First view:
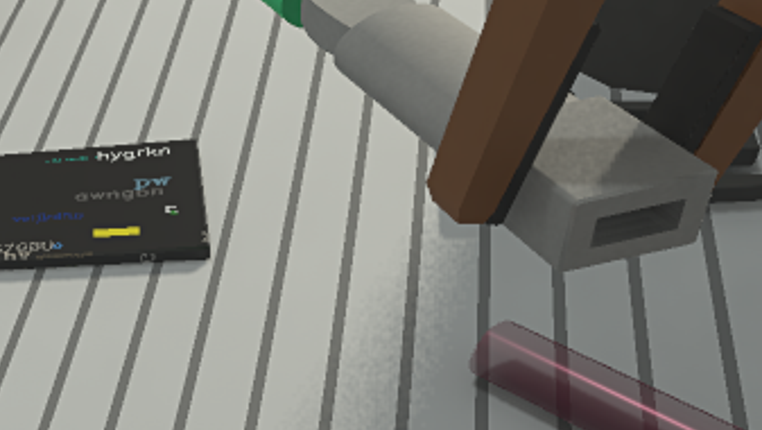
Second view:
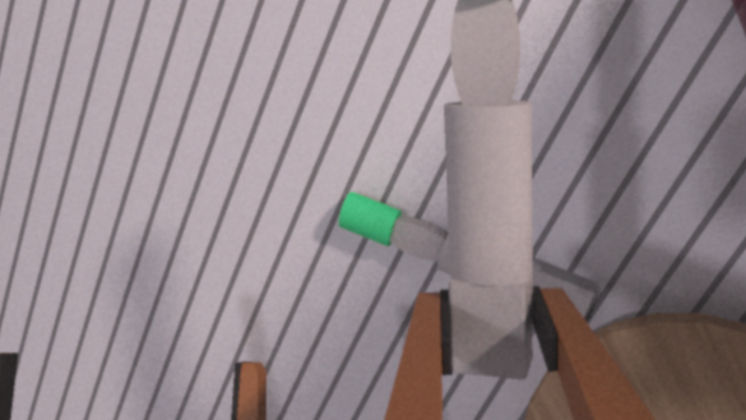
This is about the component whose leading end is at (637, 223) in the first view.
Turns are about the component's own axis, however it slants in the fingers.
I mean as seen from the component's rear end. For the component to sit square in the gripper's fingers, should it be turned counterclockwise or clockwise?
Counterclockwise

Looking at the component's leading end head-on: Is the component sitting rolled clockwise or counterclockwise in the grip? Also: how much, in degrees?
16° counterclockwise

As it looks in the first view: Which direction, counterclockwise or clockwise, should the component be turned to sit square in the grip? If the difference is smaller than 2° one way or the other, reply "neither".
Clockwise
